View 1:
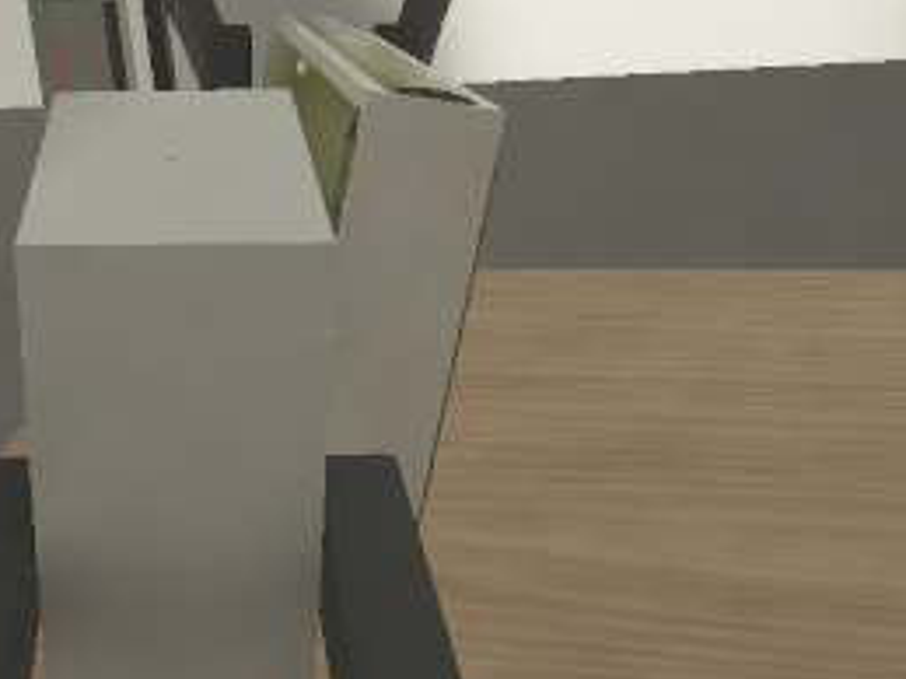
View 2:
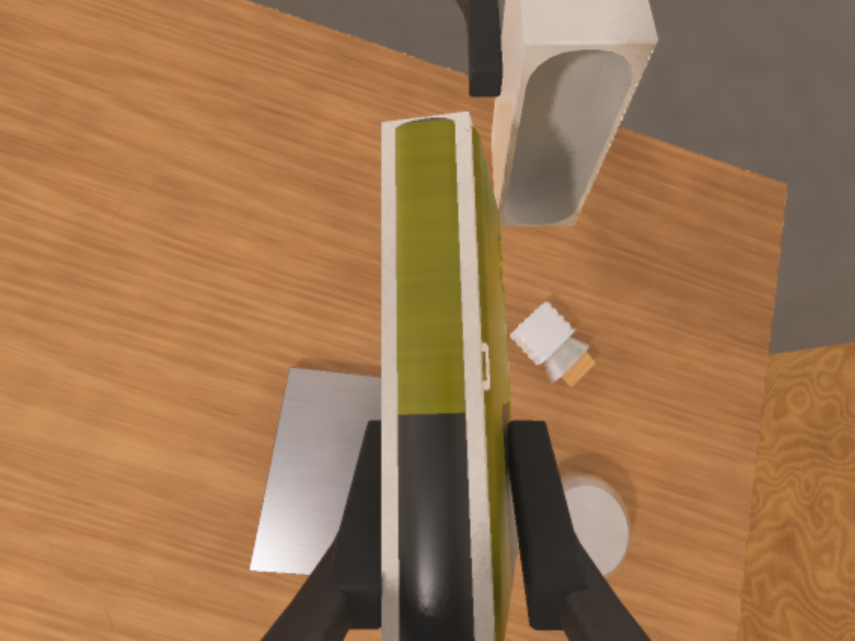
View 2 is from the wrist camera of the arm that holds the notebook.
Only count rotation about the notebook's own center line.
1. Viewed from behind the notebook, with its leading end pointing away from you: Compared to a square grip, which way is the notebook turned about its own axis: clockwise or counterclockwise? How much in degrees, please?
10° counterclockwise
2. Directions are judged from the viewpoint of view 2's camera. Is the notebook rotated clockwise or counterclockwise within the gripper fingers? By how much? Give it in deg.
10° counterclockwise
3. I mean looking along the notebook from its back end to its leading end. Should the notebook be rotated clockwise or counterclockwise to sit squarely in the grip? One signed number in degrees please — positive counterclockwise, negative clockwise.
-10
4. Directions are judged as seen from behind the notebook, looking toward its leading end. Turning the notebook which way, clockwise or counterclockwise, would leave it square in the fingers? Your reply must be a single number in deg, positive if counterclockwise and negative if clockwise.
-10
